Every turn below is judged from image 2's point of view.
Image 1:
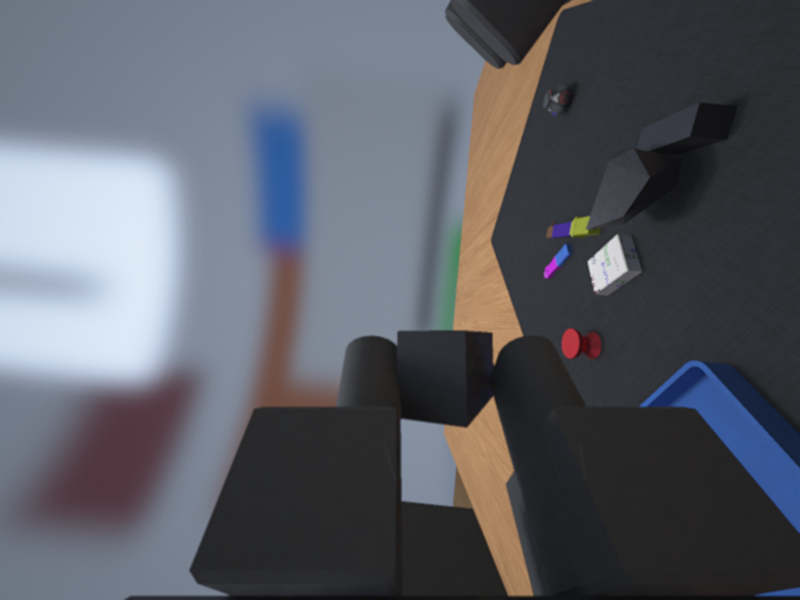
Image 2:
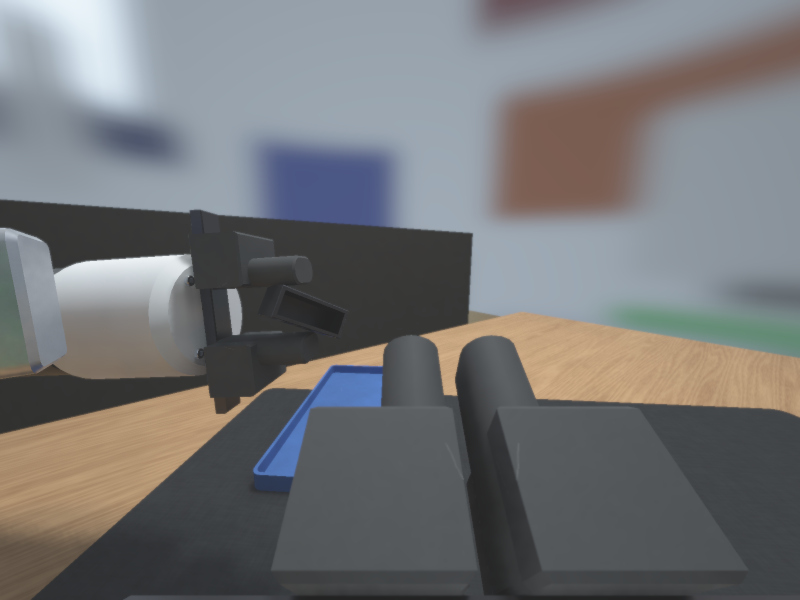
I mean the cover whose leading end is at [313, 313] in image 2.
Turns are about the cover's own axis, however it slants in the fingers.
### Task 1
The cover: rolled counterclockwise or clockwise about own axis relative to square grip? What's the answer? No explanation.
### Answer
clockwise
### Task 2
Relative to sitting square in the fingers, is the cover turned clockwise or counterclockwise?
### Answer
clockwise
